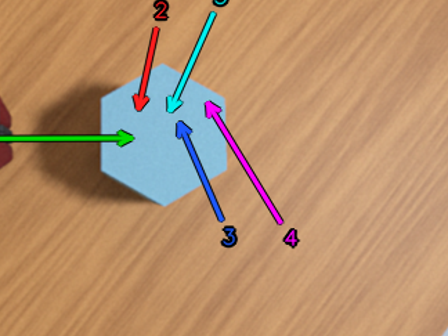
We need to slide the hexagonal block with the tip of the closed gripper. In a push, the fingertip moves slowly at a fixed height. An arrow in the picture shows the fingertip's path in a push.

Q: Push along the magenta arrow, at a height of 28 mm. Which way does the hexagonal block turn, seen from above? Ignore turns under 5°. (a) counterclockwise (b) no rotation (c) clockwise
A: a
